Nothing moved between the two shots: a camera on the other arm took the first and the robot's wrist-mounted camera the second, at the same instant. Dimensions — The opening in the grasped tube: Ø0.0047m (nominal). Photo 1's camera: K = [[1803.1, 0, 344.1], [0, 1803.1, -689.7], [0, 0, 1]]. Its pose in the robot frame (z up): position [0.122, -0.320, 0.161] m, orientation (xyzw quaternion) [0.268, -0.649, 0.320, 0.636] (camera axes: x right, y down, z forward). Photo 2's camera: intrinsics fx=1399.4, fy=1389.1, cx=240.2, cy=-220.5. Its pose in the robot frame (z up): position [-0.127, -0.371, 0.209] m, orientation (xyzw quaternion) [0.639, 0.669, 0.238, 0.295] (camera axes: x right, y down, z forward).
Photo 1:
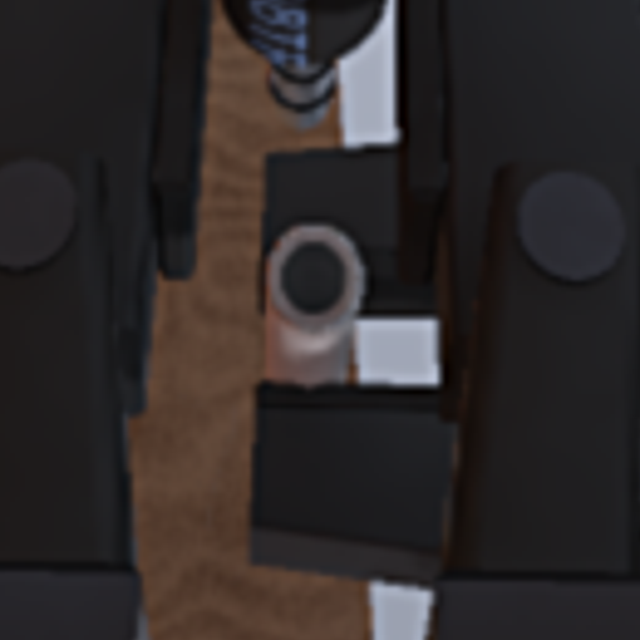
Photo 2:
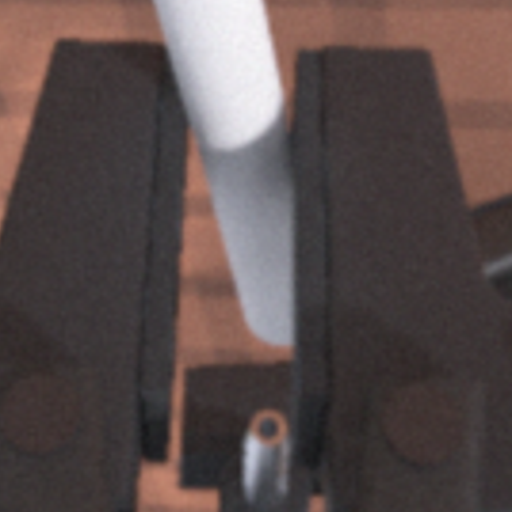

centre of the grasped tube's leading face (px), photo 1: (313, 277)
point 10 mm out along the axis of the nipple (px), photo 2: (271, 377)
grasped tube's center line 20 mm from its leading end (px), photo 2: (251, 170)
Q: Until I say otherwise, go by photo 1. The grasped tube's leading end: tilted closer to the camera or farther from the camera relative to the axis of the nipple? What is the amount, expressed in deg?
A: 10° closer
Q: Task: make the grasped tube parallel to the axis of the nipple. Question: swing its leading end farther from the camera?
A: yes
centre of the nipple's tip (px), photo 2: (268, 428)
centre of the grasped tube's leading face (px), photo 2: (285, 308)
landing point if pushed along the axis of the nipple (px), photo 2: (276, 441)
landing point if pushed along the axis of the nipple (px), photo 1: (320, 115)
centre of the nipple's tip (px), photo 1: (301, 102)
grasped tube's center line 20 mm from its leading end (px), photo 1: (308, 334)
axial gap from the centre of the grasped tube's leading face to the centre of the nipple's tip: 24.5 mm
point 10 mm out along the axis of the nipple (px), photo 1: (299, 174)
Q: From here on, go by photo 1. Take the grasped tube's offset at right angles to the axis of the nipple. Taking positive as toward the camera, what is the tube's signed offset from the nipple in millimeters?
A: +0.7 mm
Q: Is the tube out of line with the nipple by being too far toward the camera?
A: Yes
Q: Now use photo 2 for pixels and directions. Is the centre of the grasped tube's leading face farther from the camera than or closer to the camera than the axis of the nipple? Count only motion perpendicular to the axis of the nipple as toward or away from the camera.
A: closer
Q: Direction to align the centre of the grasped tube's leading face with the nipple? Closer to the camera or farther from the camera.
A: farther
